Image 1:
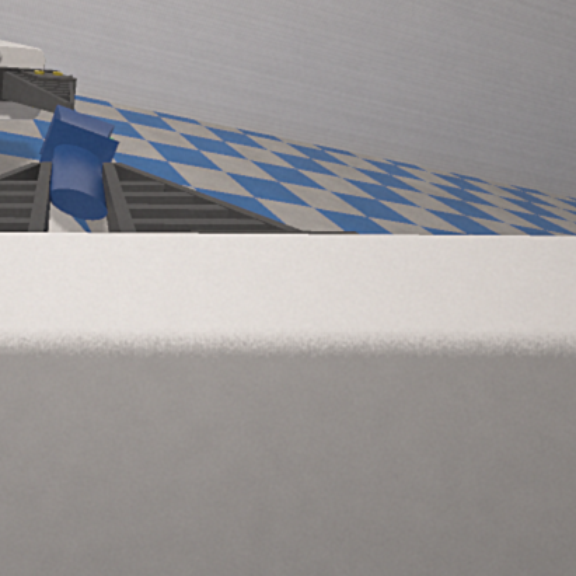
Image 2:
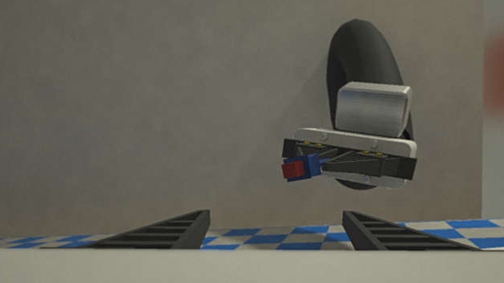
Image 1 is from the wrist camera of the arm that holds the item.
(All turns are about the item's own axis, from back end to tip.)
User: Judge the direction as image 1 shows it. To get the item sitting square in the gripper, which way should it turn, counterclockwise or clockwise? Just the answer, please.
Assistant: counterclockwise

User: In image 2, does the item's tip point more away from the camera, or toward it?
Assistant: toward

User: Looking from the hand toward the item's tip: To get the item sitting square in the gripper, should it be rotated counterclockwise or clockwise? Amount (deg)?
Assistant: 20 degrees counterclockwise
